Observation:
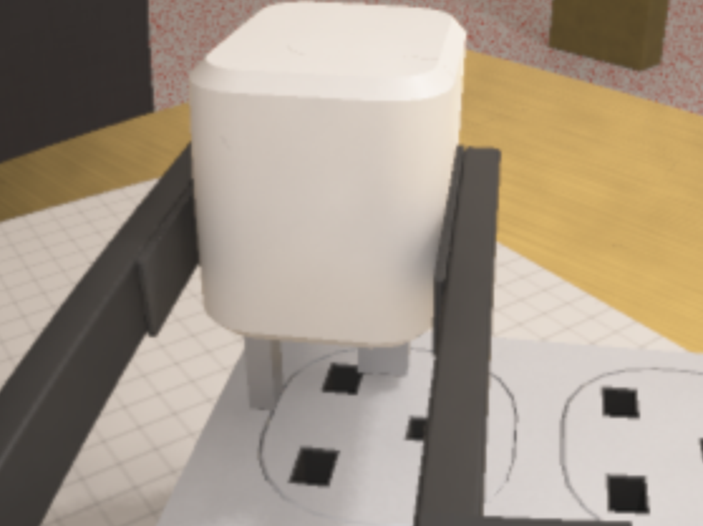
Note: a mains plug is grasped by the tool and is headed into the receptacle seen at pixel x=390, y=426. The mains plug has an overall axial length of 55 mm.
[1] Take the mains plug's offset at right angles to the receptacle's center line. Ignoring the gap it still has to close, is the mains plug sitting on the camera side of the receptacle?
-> No
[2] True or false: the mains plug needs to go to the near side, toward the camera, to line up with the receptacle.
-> True
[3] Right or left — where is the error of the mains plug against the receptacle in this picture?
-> Left
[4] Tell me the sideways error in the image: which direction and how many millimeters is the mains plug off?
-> Left, 8.0 mm
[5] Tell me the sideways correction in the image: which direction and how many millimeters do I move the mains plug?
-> Right, 8.0 mm
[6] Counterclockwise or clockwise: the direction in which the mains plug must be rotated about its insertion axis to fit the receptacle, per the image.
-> clockwise
